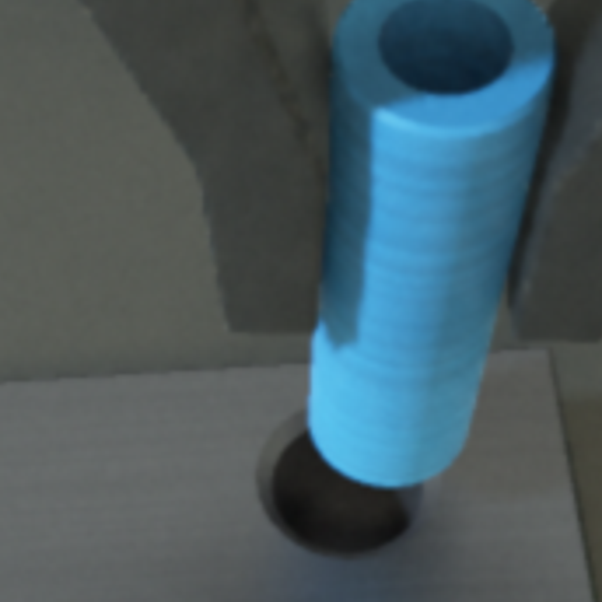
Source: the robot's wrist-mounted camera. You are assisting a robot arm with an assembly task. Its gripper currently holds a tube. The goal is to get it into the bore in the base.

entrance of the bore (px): (348, 477)
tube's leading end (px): (389, 417)
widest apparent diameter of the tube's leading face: 159 px
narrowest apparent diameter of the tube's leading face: 134 px
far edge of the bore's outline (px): (357, 413)
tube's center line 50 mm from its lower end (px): (440, 76)
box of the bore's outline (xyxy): [271, 412, 425, 545]
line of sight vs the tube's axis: 35 degrees
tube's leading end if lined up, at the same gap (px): (354, 426)
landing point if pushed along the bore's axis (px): (381, 468)

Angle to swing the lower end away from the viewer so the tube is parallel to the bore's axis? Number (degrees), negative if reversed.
0

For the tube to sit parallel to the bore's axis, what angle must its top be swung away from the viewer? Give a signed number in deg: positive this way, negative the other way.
0

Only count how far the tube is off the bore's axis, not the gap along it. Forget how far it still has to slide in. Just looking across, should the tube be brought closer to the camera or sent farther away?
closer

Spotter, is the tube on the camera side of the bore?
No
